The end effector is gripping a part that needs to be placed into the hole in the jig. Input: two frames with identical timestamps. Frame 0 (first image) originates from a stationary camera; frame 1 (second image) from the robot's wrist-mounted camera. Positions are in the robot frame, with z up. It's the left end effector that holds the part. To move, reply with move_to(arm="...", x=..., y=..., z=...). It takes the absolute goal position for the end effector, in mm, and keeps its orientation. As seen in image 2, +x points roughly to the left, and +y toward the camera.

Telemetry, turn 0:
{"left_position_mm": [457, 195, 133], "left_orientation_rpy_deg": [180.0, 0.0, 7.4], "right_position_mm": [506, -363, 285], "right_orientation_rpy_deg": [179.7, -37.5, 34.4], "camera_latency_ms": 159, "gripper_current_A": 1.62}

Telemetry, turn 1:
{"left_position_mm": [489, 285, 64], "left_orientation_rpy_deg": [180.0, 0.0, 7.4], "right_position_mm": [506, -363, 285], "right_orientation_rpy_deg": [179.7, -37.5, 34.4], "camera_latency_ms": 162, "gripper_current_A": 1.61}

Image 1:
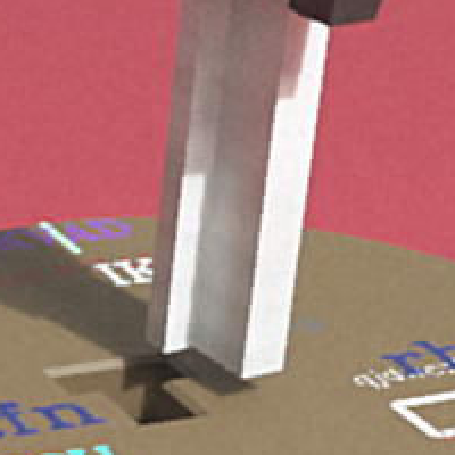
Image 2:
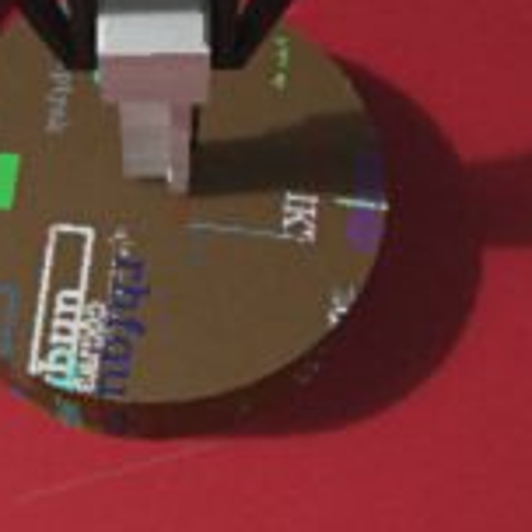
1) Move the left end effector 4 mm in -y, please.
move_to(arm="left", x=489, y=281, z=64)
